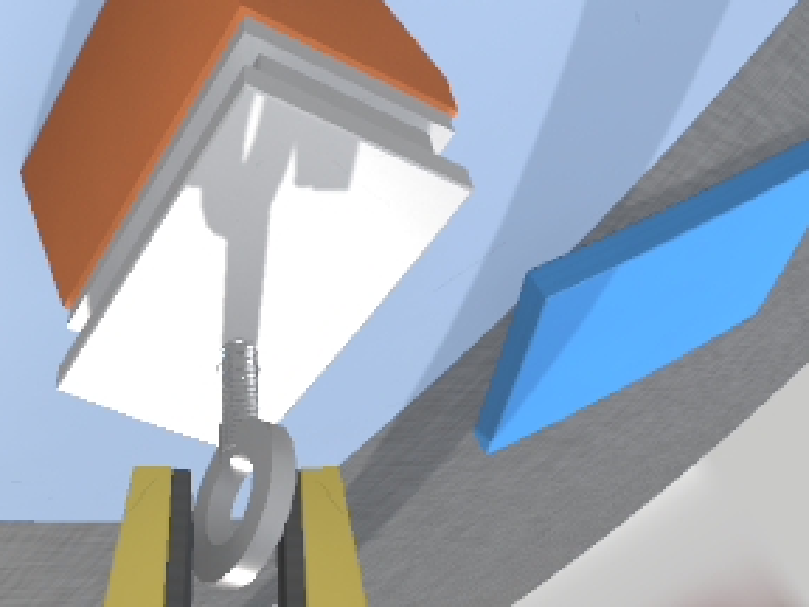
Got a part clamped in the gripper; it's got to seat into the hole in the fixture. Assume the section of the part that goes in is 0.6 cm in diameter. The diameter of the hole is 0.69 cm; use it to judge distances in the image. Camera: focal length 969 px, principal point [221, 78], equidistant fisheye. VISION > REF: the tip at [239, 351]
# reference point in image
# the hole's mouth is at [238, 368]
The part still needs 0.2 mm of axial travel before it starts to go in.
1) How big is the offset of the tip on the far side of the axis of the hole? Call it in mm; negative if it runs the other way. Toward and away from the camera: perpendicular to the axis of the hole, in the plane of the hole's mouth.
-4.2
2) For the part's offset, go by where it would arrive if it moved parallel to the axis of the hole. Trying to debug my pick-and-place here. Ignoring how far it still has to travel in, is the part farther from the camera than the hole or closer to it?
Closer
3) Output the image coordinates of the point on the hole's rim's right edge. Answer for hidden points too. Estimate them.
[260, 368]
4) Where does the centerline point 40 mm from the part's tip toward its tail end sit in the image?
[241, 574]
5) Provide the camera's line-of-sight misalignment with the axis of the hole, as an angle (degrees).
47°
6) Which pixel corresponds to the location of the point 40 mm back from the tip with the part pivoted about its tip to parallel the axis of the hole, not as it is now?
[238, 574]
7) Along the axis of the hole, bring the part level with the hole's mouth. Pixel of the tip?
[239, 350]
